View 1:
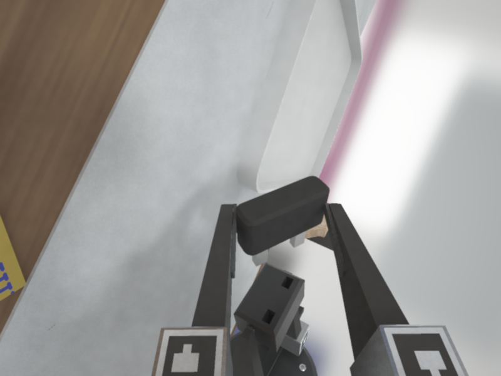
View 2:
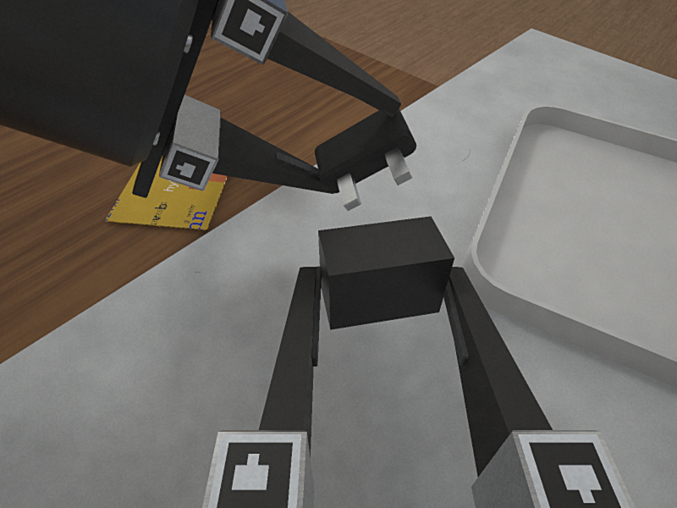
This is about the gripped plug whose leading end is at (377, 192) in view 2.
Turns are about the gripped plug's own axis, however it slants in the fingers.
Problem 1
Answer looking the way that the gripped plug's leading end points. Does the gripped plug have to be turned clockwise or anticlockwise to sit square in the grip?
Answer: Clockwise
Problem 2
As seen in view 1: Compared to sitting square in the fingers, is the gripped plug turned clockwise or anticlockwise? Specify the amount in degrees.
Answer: 28.7° anticlockwise
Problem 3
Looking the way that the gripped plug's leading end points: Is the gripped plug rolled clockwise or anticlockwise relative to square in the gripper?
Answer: Anticlockwise
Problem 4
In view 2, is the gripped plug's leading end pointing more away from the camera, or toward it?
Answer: Toward
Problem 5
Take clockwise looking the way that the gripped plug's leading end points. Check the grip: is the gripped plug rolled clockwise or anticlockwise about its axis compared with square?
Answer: Anticlockwise
